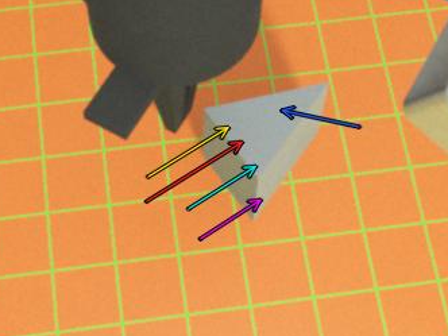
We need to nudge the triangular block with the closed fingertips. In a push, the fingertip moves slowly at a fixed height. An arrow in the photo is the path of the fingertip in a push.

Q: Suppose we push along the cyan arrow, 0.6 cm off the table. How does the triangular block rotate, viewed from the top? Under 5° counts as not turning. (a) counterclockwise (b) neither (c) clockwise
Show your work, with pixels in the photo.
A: The push goes from (188, 208) to (255, 166).
In the photo, it goes mostly right.
The center of mass is at (261, 146). Projected to the push's height, it's at (259, 163).
The push's line passes through the center of mass.
Pushing right, through the center of mass, slides it with almost no turn.
Answer: b
